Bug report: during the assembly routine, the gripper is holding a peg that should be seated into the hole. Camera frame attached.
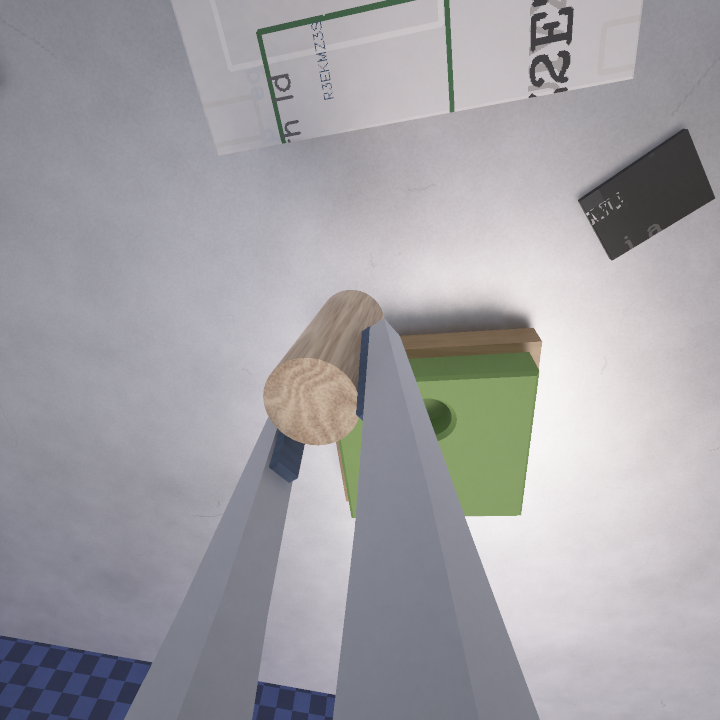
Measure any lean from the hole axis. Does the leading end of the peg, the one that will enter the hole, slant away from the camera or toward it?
away
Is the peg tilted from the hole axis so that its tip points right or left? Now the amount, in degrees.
Right, 4.2 degrees
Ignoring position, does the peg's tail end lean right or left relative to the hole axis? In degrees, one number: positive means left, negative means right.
4.2
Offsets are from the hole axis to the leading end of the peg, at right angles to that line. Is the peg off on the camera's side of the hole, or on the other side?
the camera's side
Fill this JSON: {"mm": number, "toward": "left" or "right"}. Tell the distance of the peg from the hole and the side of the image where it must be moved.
{"mm": 22, "toward": "right"}
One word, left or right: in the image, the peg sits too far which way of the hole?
left
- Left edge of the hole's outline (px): (403, 420)
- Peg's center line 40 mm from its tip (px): (317, 391)
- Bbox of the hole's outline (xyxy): [403, 401, 451, 439]
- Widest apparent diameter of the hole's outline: 49 px
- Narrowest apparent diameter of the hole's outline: 38 px
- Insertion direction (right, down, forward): [0.07, -0.51, 0.86]
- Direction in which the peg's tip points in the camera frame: [0.14, -0.40, 0.91]
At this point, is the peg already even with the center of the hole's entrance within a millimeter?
No
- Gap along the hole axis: 0.020 m
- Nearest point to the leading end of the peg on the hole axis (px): (431, 460)
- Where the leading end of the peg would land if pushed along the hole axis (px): (357, 292)
